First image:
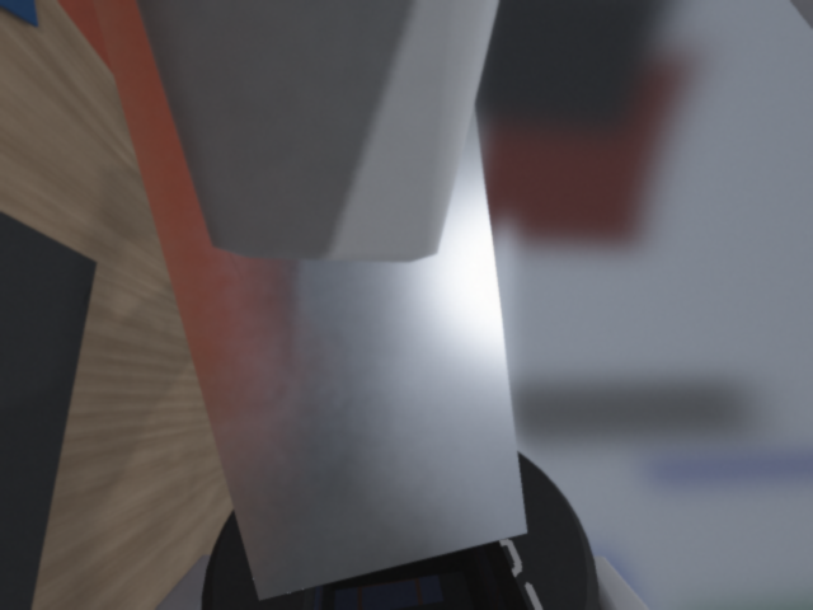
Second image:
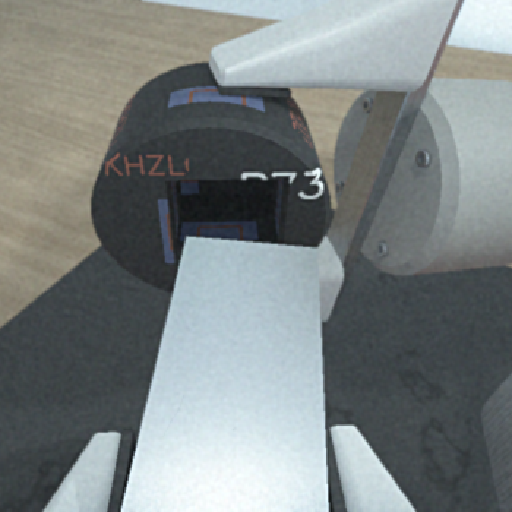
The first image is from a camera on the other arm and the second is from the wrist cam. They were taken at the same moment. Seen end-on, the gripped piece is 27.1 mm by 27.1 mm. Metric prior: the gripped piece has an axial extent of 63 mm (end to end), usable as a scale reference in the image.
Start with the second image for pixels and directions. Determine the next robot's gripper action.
Swing the gripped piece's rear end 8° to the right and 7° nearer to the camera, pivoting on its tip. Move the gripped piece 4.6 mm to the left and 2.6 mm nearer to the camera. Then slide it straight in.
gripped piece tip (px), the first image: (387,483)
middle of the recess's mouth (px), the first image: (403,534)
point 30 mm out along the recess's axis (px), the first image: (398,362)
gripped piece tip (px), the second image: (249,277)
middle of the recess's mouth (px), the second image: (227,225)
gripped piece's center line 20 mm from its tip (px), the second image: (241,367)
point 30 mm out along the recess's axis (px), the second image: (230,332)
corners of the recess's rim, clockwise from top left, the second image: (164,180), (290,178), (281,263), (174,265)
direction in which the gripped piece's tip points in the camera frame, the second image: [0.11, -0.67, 0.74]
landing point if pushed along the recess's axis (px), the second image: (246,232)
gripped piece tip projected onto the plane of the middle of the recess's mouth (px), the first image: (391,564)
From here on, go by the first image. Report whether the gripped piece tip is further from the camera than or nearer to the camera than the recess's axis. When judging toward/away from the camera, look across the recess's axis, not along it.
nearer
